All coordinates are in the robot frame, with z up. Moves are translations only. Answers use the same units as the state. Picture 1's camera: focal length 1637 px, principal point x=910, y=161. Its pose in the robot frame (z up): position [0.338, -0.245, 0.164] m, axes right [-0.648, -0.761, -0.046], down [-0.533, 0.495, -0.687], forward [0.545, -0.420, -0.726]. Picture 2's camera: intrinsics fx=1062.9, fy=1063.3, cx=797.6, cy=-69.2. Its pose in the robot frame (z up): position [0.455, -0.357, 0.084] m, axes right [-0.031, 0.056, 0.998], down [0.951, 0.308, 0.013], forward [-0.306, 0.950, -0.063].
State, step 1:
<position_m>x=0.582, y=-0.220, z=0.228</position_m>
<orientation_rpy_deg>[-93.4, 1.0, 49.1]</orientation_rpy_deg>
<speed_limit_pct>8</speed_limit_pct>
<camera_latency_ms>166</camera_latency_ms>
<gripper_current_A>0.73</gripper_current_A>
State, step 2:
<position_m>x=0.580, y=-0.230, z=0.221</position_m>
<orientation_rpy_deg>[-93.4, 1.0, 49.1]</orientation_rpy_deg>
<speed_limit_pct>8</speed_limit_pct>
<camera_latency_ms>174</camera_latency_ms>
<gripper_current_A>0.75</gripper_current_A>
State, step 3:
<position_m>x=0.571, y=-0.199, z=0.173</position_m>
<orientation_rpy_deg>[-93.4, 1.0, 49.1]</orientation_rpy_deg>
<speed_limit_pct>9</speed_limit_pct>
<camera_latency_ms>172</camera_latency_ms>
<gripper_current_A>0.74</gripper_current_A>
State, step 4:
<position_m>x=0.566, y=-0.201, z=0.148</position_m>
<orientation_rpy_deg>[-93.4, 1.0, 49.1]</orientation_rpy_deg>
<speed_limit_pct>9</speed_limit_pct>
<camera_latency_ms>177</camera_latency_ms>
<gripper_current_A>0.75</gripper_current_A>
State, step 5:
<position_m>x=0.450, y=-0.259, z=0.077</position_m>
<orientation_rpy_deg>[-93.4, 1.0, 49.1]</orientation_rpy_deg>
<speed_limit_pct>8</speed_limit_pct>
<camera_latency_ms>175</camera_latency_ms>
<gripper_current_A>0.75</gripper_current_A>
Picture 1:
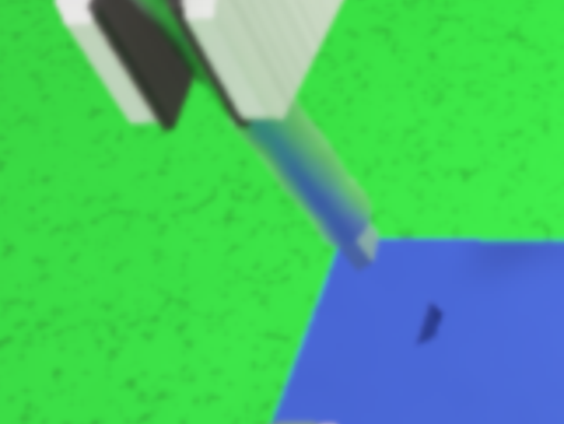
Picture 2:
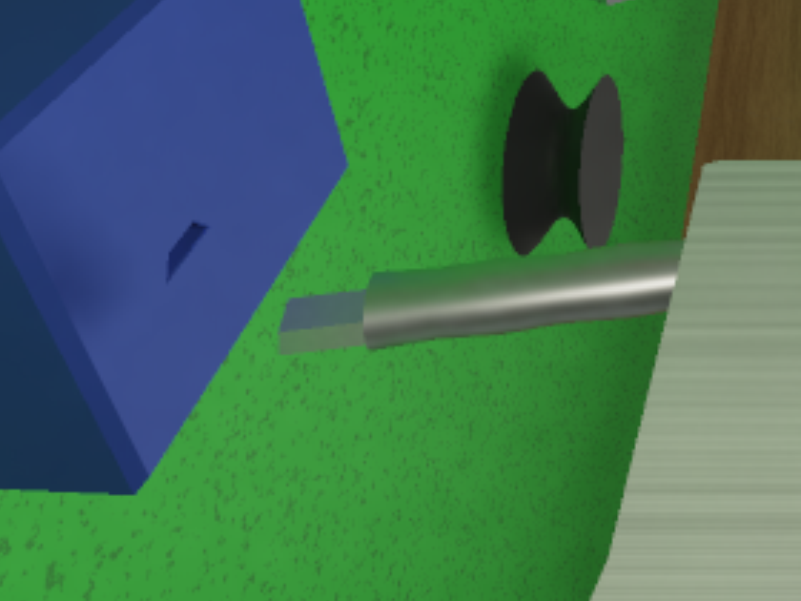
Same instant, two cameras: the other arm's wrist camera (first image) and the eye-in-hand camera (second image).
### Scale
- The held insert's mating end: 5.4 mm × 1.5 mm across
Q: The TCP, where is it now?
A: x=0.450, y=-0.259, z=0.077

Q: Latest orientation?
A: [-93.4, 1.0, 49.1]

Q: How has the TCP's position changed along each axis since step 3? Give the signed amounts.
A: x=-0.121, y=-0.060, z=-0.096

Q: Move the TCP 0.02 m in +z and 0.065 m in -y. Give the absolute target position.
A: x=0.450, y=-0.324, z=0.097
